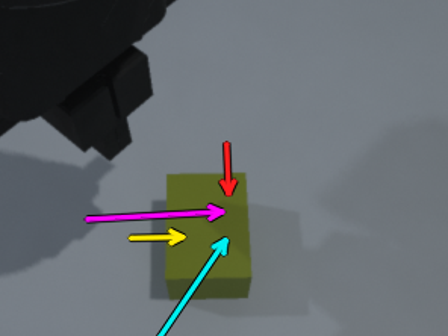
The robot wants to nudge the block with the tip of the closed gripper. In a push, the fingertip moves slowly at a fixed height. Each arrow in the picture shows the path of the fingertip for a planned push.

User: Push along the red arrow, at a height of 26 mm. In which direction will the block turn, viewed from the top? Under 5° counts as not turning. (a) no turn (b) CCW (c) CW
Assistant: c
